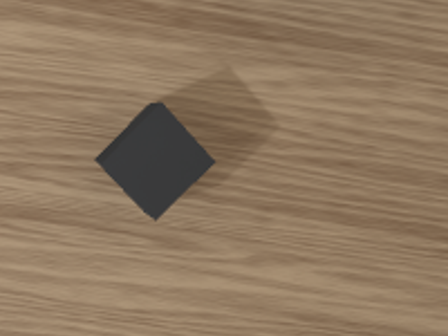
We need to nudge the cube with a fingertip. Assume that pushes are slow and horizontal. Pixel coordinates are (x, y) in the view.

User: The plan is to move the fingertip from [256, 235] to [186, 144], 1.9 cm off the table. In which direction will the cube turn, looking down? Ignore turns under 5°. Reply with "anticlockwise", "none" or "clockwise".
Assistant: anticlockwise
